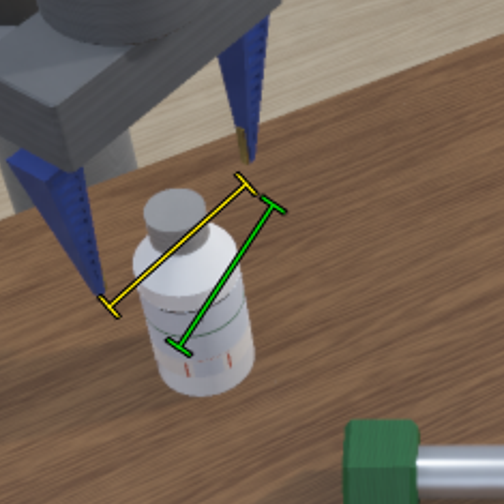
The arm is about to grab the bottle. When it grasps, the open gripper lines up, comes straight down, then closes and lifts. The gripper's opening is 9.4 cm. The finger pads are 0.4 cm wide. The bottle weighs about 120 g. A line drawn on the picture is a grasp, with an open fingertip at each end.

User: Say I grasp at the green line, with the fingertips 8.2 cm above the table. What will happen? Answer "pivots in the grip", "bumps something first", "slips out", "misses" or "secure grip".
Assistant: misses
